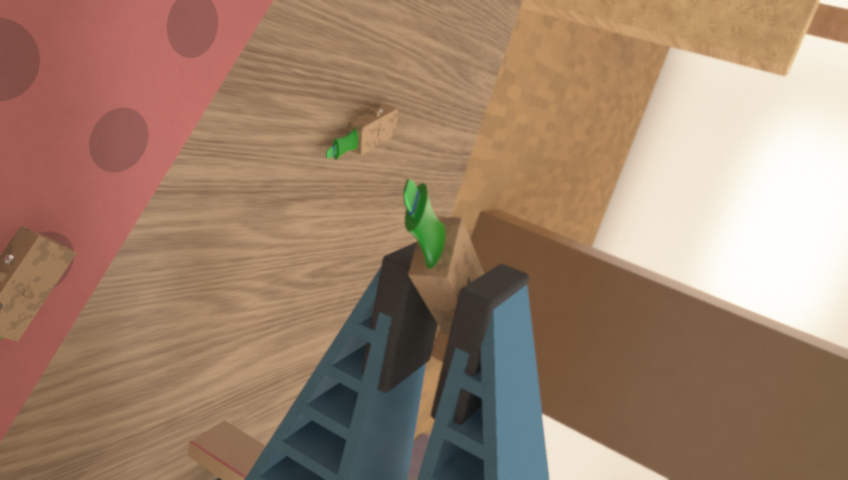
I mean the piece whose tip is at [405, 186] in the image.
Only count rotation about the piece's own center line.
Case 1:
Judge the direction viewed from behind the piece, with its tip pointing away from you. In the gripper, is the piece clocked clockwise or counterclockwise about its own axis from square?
clockwise
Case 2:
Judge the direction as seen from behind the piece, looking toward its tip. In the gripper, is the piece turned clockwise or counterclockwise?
clockwise
